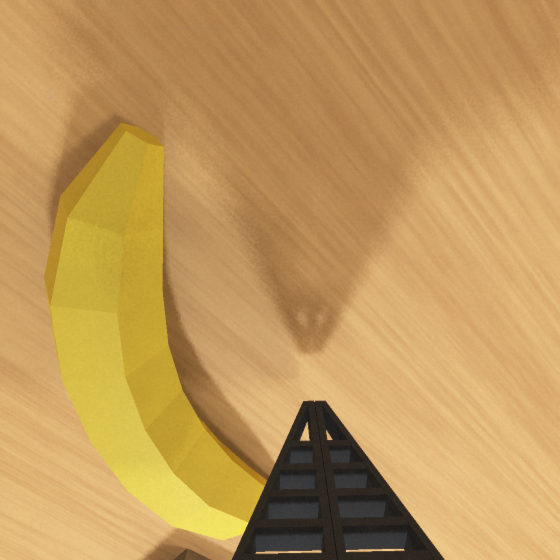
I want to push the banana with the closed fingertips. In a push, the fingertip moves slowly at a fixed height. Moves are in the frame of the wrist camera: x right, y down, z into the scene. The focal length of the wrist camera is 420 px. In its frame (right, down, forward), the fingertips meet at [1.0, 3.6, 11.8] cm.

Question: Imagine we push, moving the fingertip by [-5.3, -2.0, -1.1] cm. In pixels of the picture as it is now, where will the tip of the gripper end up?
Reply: [111, 344]

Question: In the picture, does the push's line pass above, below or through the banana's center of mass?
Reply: Above it

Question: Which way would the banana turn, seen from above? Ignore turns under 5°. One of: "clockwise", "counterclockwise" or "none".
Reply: counterclockwise
